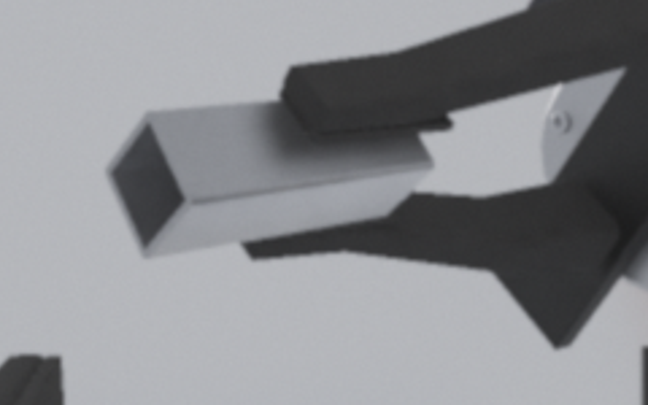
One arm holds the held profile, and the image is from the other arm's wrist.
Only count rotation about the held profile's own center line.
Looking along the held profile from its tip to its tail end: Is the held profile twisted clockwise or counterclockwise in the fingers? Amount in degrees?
14° clockwise
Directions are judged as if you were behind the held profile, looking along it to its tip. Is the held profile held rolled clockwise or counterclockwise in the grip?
counterclockwise
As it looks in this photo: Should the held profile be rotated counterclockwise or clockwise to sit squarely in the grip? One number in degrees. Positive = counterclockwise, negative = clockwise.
+14
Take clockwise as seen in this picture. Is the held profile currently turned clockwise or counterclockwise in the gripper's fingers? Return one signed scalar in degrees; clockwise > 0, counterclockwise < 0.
+14
